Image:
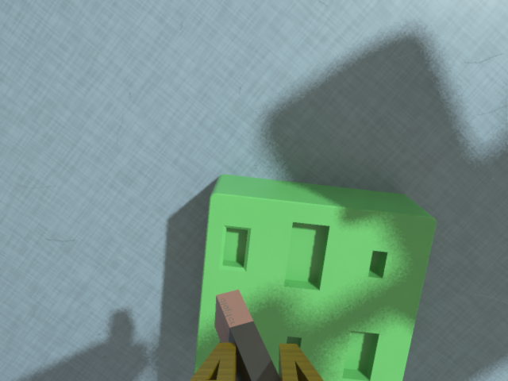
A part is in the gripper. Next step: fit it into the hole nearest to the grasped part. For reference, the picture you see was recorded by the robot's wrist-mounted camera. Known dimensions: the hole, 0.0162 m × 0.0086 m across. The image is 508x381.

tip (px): (226, 308)
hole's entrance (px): (234, 248)
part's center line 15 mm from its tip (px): (243, 350)
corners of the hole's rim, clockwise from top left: (226, 228), (247, 230), (243, 269), (222, 266)
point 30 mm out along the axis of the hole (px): (229, 281)
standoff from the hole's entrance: 46 mm
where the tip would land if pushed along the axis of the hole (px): (234, 251)
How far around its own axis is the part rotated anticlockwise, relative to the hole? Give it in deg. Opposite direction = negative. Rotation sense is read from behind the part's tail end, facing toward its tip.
6
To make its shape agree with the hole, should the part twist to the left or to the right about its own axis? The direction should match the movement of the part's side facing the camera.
right
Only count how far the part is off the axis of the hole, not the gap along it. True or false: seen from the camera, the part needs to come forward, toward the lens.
True
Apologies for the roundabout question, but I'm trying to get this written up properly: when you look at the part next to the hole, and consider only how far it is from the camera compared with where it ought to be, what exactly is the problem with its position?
It's too far from the camera
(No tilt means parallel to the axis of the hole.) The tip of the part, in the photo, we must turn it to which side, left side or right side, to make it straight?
right
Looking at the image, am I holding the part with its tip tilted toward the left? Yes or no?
Yes
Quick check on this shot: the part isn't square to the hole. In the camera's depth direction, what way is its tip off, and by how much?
Toward the camera, 21°
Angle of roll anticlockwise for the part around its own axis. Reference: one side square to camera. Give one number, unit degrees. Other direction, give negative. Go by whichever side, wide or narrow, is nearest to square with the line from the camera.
-17
